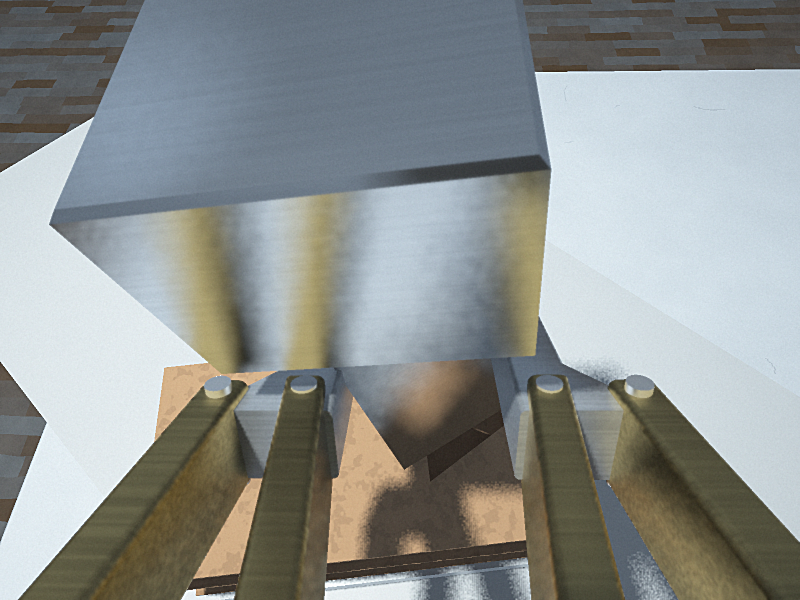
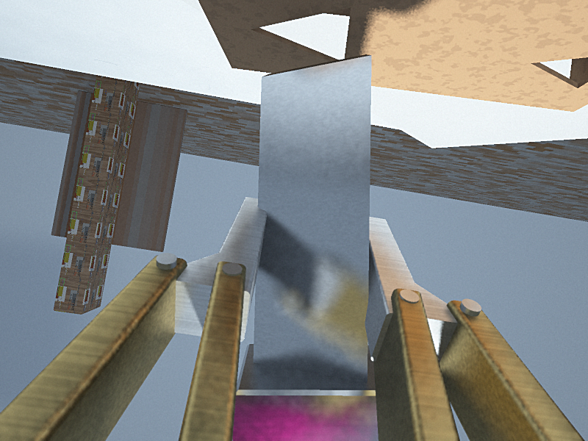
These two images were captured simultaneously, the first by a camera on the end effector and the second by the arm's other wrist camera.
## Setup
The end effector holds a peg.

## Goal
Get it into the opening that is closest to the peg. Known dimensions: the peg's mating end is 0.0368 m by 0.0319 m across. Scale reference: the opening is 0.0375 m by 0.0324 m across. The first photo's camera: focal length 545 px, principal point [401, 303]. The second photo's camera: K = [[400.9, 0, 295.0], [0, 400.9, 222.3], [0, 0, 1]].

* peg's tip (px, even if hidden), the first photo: [437, 411]
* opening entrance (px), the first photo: [454, 422]
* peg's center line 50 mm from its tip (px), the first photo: [414, 344]
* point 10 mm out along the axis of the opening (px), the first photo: [455, 412]
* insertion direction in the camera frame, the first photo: [0.04, 0.52, 0.85]
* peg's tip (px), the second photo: [326, 76]
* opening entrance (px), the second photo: [314, 37]
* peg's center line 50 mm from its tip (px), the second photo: [323, 227]
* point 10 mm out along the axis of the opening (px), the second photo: [309, 66]
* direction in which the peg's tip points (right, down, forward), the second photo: [0.02, -1.00, 0.06]
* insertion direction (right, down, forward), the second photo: [0.15, -0.99, 0.05]
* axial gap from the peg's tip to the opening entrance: 1.27 cm
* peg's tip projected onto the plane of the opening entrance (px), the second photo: [332, 39]
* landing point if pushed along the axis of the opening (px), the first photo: [437, 424]

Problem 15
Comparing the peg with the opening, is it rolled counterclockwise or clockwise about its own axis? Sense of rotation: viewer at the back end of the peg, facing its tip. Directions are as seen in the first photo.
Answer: clockwise

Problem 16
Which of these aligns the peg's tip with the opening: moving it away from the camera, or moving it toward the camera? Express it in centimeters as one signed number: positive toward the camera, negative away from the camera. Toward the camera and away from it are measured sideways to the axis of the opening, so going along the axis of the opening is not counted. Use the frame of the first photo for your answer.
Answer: -0.14

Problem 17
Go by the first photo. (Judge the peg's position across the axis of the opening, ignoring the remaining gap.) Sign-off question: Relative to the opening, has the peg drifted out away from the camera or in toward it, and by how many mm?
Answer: In toward the camera, 1.4 mm

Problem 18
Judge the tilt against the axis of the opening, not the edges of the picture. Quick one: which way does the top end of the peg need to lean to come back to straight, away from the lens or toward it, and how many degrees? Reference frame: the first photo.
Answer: Away from the lens, 1.7°

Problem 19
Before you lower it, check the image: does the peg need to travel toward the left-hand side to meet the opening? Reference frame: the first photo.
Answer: No

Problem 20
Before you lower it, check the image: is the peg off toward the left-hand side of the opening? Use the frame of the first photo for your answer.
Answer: Yes

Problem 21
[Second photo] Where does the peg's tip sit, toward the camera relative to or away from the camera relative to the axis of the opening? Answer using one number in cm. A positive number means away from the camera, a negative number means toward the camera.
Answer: -0.05
